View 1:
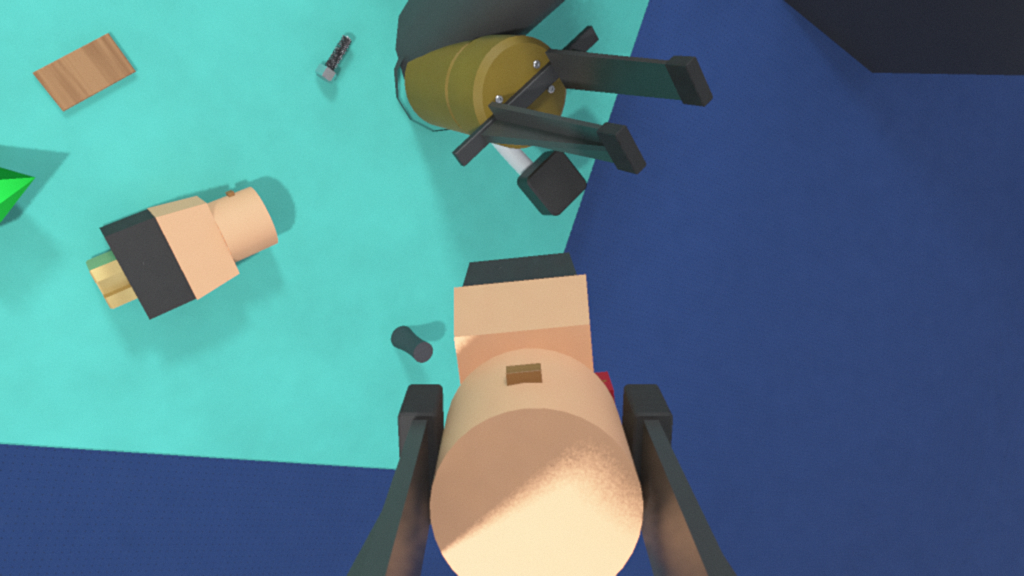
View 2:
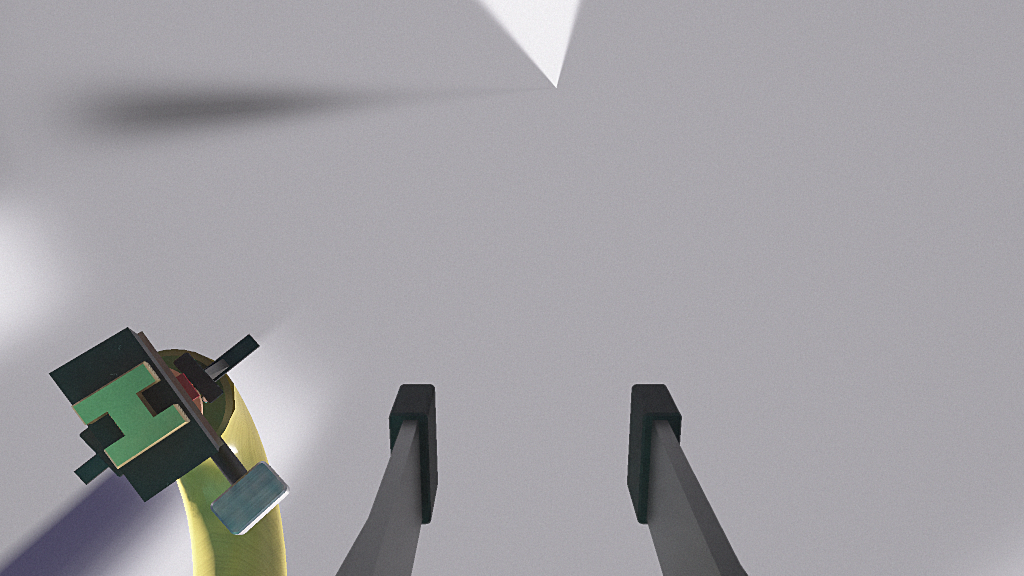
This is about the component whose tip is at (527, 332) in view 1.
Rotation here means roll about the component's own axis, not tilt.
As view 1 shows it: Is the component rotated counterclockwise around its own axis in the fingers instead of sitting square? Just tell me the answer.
yes

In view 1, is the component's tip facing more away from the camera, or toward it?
away

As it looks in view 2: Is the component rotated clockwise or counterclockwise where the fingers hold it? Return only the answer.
clockwise

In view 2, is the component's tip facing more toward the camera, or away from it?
toward

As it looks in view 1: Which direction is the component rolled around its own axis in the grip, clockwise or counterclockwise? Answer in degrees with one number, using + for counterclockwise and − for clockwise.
6

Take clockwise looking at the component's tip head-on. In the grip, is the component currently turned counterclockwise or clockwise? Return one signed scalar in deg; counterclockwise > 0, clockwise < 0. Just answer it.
-6
